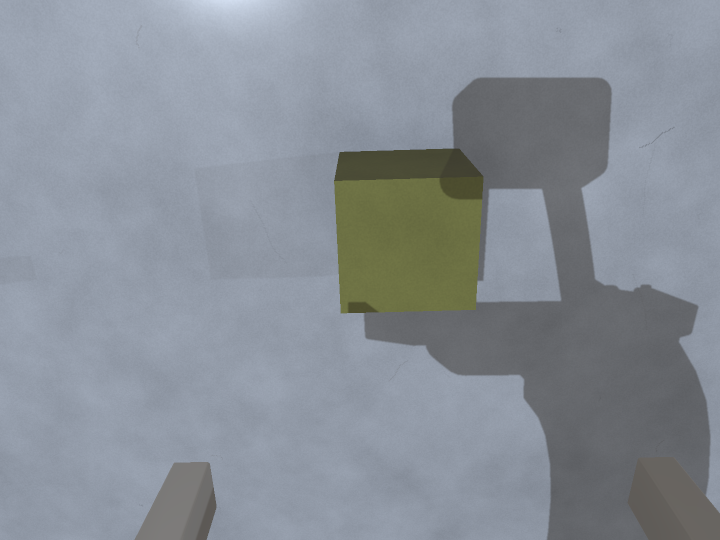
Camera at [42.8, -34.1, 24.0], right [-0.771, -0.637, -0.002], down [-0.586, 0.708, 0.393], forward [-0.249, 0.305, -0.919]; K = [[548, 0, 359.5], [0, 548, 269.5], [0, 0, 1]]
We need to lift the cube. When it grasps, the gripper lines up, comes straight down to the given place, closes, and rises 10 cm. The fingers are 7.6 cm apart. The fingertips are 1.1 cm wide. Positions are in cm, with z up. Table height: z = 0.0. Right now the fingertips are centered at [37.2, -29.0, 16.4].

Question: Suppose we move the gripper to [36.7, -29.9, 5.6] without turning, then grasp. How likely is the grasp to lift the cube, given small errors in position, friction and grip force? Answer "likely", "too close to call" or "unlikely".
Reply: unlikely

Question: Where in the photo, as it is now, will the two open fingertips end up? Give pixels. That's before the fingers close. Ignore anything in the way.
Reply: [314, 252] and [525, 249]

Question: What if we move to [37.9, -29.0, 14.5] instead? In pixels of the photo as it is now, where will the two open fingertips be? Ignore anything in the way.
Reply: [207, 400] and [568, 395]

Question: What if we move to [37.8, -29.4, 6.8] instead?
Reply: [275, 253] and [500, 250]
